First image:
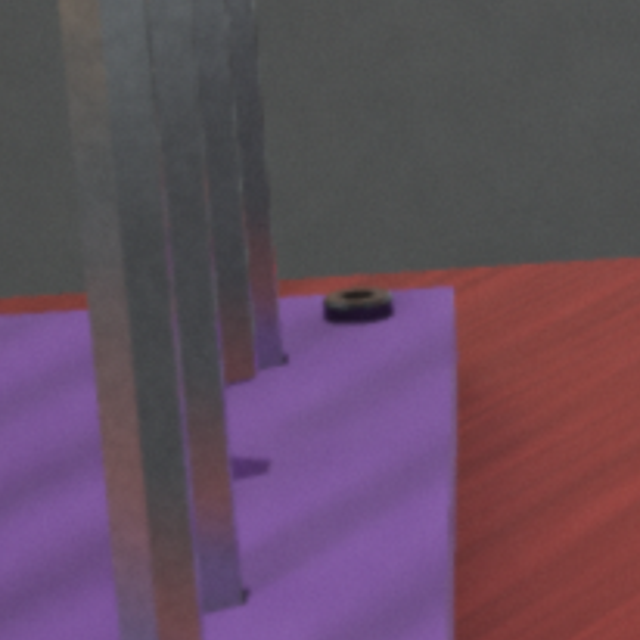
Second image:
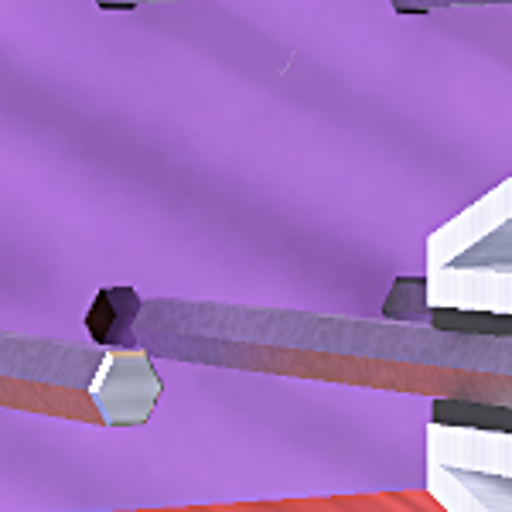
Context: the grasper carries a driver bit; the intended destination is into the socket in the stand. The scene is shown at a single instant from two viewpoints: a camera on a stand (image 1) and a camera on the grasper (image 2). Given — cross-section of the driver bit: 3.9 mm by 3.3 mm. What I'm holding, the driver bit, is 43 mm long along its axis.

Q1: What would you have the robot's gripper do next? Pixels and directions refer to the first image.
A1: It's lined up and straight, so push it straight in.
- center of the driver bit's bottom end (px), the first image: (225,378)
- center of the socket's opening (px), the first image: (231,468)
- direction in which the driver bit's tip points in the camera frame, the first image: [0.07, 0.96, 0.28]
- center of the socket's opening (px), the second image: (117,320)
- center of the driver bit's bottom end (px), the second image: (157,326)
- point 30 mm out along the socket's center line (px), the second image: (406,356)
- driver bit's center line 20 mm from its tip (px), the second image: (349,349)
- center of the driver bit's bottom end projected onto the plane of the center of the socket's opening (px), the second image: (116,321)
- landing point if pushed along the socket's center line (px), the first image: (233,468)
